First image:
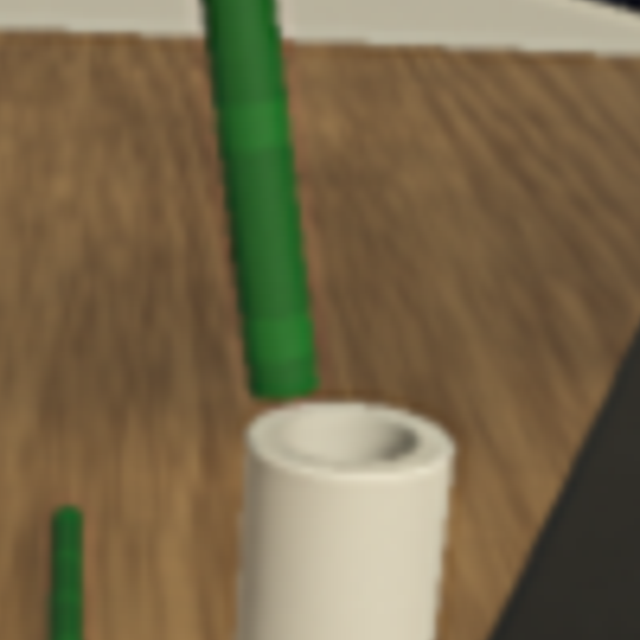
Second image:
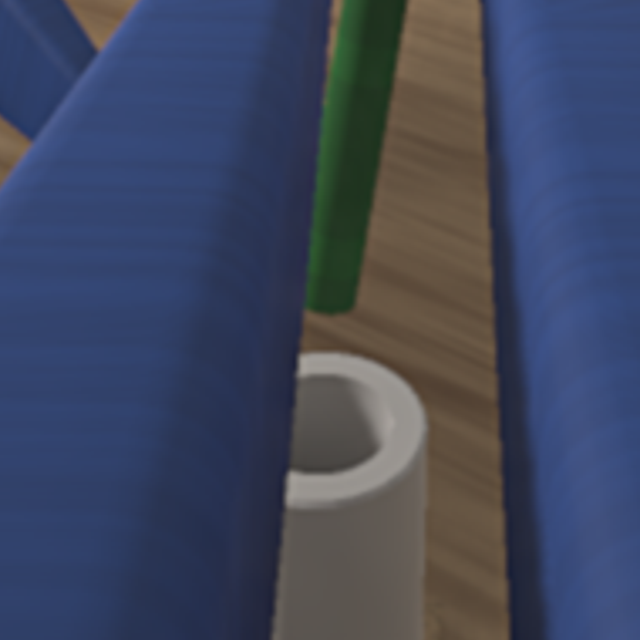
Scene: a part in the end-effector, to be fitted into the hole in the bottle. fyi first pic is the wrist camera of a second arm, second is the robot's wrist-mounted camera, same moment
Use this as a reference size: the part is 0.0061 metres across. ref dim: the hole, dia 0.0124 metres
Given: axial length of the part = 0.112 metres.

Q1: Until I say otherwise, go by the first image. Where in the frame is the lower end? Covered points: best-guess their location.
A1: [283, 389]
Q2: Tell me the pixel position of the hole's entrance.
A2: [349, 437]
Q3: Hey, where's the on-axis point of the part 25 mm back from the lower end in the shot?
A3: [248, 90]
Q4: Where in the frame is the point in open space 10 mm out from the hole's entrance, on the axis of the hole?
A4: [358, 328]
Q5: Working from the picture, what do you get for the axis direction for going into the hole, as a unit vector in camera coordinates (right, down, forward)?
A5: [-0.05, 0.88, 0.47]
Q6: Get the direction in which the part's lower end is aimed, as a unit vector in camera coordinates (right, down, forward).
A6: [0.12, 0.90, 0.41]
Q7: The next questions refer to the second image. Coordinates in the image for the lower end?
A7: [324, 296]
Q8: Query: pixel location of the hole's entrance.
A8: [321, 422]
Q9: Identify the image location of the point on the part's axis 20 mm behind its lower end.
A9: [361, 81]
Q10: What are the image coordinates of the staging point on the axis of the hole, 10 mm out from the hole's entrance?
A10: [323, 313]
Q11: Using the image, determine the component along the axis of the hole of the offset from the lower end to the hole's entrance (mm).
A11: 6 mm
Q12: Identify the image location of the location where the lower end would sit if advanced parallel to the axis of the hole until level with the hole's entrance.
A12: [323, 358]
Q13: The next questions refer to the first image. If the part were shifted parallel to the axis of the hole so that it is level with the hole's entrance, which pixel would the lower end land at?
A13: [279, 455]
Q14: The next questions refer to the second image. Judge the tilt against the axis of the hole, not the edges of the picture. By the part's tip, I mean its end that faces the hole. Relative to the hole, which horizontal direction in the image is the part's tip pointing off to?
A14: Left
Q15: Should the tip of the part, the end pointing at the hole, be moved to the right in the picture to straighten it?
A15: Yes
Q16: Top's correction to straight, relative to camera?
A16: 5° toward the camera.
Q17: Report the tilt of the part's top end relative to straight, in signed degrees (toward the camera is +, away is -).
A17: -5°
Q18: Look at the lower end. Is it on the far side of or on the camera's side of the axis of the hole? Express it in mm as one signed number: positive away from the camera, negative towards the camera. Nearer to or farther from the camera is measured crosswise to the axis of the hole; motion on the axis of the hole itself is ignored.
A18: +8
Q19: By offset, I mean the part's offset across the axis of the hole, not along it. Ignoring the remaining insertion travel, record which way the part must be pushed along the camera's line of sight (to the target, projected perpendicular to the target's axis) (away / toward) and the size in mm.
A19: Toward, 8 mm
